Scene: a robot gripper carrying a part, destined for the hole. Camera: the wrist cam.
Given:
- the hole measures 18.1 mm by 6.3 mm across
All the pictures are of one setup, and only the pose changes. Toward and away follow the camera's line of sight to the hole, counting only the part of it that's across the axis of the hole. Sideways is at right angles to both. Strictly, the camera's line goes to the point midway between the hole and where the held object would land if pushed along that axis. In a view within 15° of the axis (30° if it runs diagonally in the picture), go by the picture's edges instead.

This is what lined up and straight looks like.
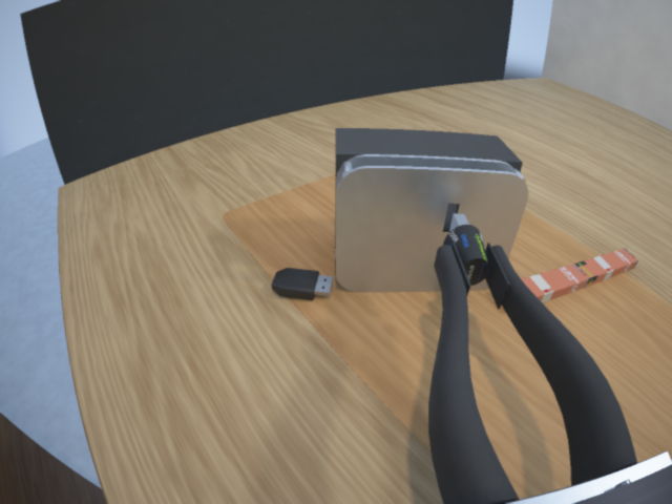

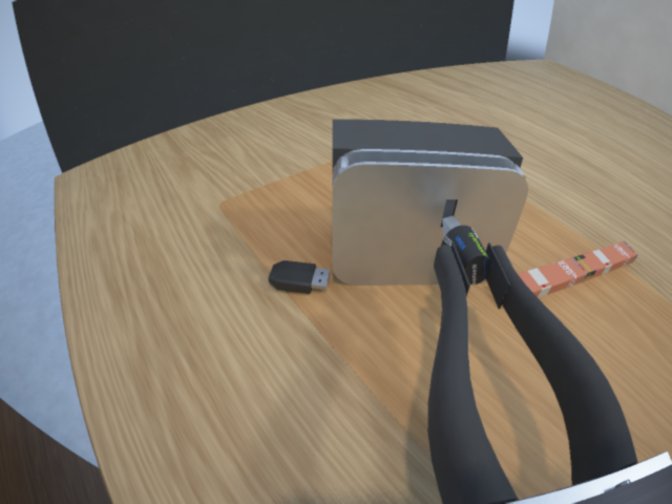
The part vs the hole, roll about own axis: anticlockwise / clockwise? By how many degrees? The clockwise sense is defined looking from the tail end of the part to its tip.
13° anticlockwise
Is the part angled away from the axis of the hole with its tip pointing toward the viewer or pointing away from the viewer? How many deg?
4° away
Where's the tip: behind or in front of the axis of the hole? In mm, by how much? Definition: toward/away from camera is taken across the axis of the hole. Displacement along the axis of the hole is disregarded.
3.2 mm behind
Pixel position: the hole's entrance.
[448, 213]
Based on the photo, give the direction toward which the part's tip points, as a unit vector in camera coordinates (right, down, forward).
[-0.15, -0.55, 0.82]

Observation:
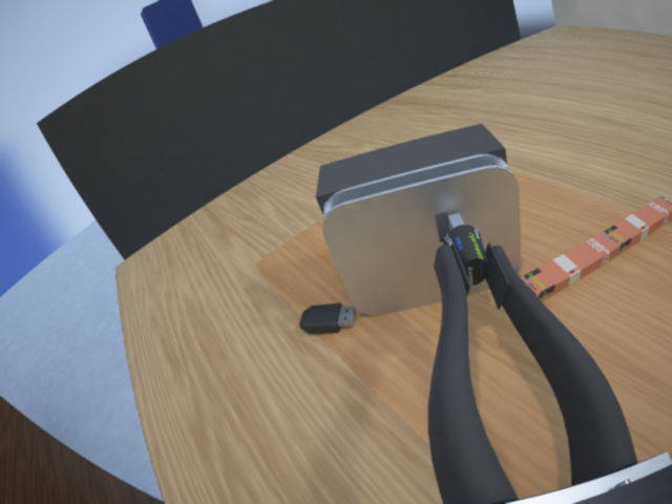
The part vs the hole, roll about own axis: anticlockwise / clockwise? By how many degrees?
1° clockwise
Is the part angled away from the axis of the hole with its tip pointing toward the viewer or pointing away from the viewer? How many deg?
1° toward
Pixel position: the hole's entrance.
[443, 227]
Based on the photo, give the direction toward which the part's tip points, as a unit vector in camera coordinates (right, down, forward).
[0.00, -0.63, 0.78]

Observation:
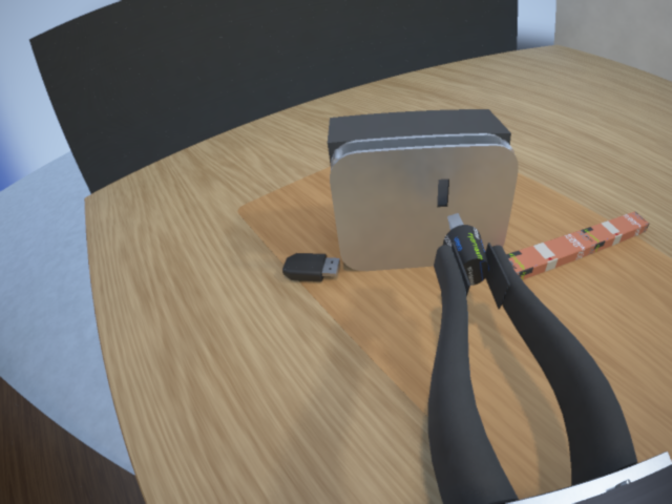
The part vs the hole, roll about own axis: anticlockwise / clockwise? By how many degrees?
14° anticlockwise
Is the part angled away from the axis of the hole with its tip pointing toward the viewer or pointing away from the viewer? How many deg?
1° away
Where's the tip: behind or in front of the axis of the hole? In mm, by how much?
7.0 mm behind
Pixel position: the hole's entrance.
[443, 193]
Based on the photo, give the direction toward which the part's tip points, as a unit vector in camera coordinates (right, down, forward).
[0.00, -0.63, 0.78]

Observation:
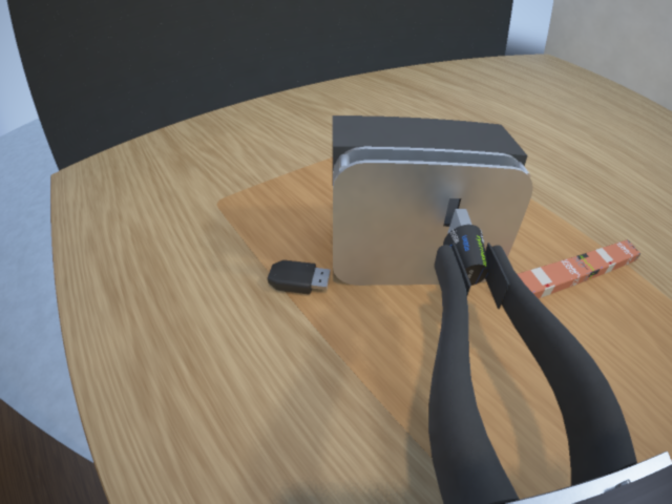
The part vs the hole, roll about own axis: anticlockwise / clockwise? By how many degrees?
0°
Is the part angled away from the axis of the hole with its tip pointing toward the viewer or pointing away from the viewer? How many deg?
6° toward
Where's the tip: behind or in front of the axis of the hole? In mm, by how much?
1.7 mm behind
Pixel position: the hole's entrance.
[452, 212]
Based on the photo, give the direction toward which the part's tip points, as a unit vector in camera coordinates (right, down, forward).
[-0.01, -0.76, 0.65]

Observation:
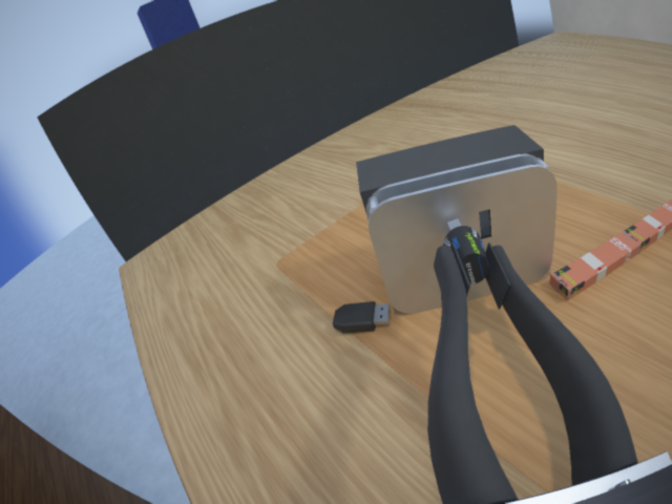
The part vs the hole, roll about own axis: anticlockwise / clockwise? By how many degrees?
8° anticlockwise
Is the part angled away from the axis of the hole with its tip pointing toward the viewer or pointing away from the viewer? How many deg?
9° away
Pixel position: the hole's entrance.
[485, 224]
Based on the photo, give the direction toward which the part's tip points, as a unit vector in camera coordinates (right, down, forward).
[0.06, -0.49, 0.87]

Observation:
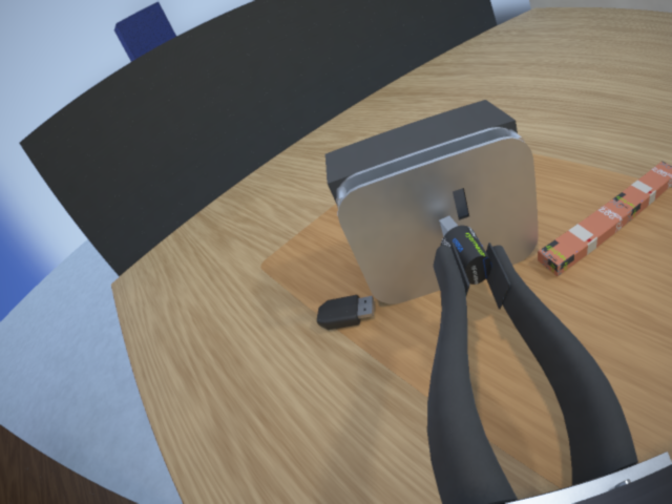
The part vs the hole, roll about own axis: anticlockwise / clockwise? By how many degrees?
0°
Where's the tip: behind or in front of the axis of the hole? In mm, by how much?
7.3 mm behind
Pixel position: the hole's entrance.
[461, 204]
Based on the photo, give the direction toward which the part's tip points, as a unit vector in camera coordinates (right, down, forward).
[-0.17, -0.55, 0.81]

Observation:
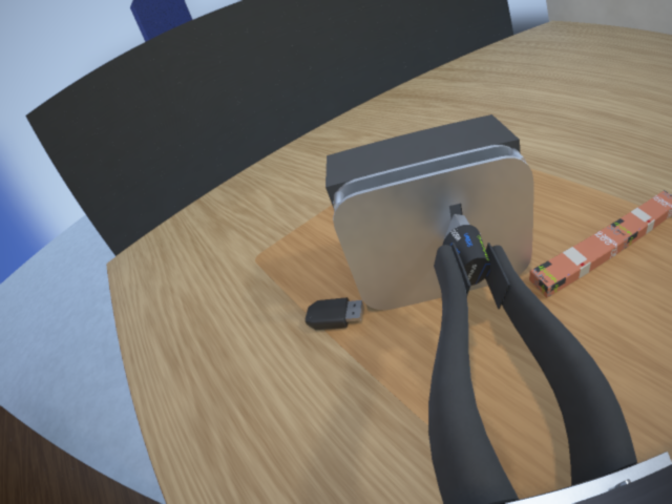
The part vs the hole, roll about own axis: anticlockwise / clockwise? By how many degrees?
26° clockwise
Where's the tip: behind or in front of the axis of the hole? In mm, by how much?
4.1 mm behind
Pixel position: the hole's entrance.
[457, 219]
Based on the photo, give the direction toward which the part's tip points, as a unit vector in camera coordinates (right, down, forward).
[-0.04, -0.61, 0.79]
